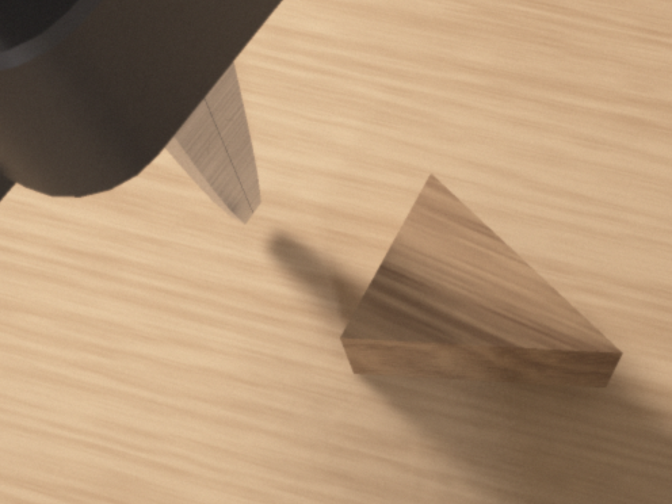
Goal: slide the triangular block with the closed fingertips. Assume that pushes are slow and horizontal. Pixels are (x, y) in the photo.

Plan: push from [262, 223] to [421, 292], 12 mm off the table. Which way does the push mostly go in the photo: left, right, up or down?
right

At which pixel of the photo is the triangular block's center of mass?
[463, 306]

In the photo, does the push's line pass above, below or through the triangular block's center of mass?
Through it

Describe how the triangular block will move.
It slides along with almost no turn.
